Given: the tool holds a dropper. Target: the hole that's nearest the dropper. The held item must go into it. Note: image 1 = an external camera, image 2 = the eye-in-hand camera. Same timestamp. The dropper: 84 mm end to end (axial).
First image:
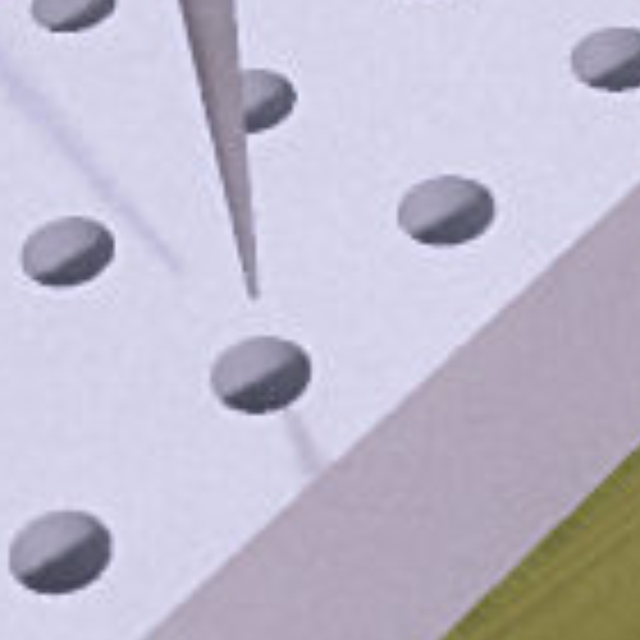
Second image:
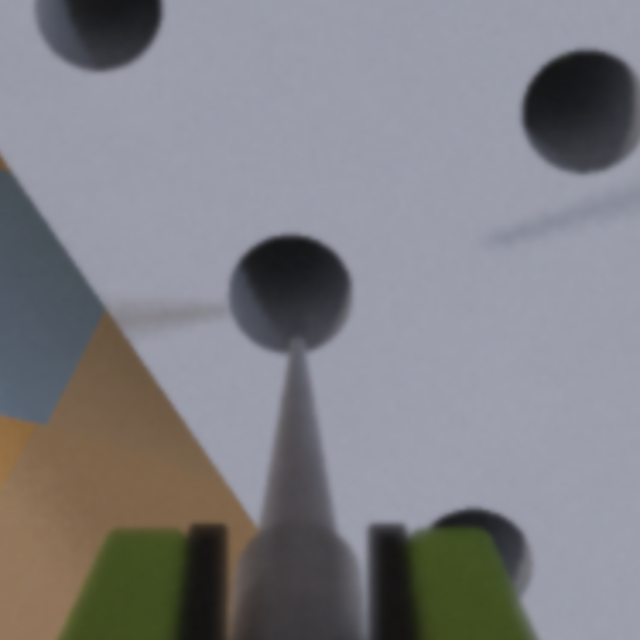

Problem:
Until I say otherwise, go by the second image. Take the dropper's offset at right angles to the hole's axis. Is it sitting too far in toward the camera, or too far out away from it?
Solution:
Too far out away from it
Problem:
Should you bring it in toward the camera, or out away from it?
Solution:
In toward the camera
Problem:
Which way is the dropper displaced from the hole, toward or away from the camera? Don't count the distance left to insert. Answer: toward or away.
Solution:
away
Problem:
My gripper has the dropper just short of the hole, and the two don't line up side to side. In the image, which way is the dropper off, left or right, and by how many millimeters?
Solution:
Right, 0.6 mm
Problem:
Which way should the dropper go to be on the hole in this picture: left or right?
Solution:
left
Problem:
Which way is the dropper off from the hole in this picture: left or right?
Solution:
right
